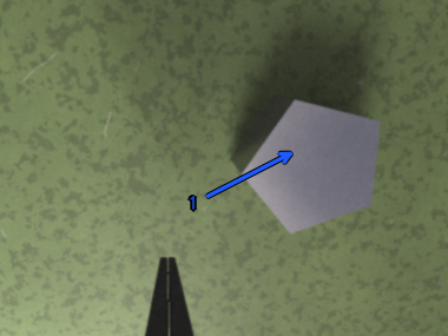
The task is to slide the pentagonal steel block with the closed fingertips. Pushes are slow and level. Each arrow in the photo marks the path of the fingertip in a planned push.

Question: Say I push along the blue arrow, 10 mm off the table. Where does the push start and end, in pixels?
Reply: From (207, 196) to (290, 153)

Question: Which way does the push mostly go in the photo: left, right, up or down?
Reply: right

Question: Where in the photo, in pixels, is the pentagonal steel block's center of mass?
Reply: (302, 160)

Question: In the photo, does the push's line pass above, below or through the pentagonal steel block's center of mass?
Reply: Above it

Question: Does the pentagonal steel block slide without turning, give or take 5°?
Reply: No
